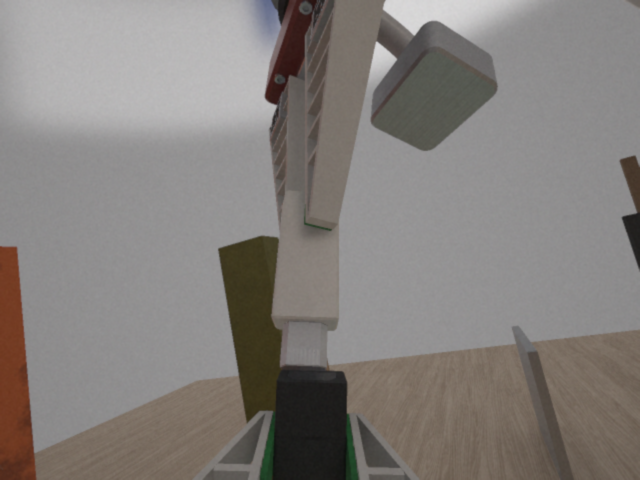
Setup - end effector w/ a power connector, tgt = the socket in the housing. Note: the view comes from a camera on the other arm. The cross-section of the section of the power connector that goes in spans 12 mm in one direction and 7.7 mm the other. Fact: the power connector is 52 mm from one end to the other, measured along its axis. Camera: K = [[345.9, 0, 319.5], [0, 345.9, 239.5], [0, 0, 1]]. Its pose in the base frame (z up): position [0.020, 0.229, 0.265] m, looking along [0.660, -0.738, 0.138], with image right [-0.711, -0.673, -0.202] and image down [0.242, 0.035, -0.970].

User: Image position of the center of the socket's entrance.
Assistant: (312, 375)
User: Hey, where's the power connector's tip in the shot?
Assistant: (303, 368)
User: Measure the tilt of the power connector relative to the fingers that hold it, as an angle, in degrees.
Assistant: 0.0°
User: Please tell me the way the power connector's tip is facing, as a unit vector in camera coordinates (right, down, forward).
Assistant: [-0.03, 0.87, -0.48]
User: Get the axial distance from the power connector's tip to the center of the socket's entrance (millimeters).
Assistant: 1.8 mm
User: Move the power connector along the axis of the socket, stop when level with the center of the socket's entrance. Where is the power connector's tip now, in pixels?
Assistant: (303, 375)
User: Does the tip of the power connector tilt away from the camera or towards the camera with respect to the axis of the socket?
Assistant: towards
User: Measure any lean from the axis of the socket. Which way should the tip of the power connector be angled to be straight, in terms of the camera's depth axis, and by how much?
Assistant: Away from the camera, 20.7°
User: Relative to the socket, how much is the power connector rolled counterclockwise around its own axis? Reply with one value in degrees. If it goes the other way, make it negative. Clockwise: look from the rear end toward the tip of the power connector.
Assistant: -0.7
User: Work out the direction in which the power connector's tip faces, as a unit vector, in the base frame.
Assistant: [-0.09, 0.41, -0.91]
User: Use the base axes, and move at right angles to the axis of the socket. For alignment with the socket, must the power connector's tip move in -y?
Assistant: yes
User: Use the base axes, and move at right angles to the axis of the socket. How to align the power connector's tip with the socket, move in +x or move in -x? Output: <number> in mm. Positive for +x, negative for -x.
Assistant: -1.6
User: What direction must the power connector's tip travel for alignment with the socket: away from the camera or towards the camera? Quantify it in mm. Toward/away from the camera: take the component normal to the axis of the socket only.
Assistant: away, 0.1 mm
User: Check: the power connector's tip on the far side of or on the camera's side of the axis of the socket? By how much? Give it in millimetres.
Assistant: camera's side, 0.1 mm
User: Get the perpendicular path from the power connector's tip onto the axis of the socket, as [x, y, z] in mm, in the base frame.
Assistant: [-1.6, -1.7, -0.5]
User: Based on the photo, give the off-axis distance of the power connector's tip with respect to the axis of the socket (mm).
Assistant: 2.4 mm
